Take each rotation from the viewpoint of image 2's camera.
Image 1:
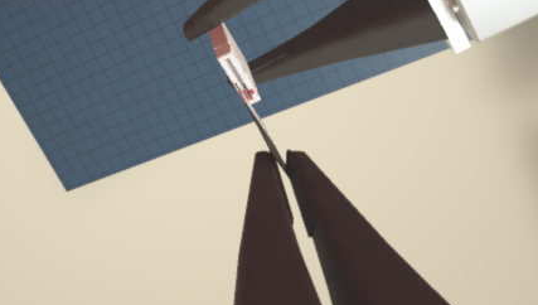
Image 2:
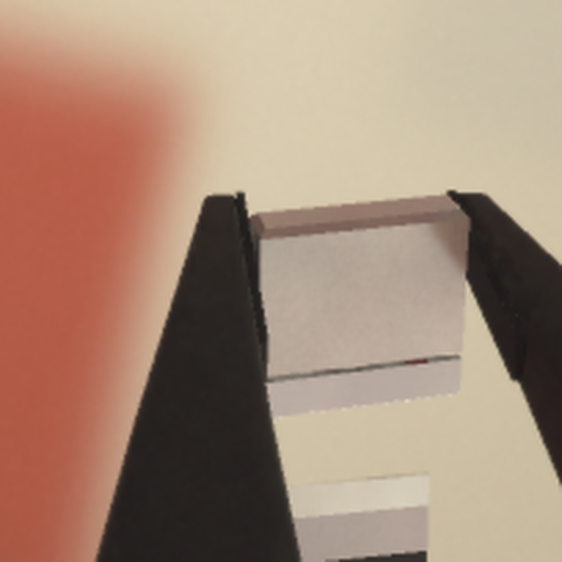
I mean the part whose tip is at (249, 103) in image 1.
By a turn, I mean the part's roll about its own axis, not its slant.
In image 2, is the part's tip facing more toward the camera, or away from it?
Toward

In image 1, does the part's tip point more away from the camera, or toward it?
Away

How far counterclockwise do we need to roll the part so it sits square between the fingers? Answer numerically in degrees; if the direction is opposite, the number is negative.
30
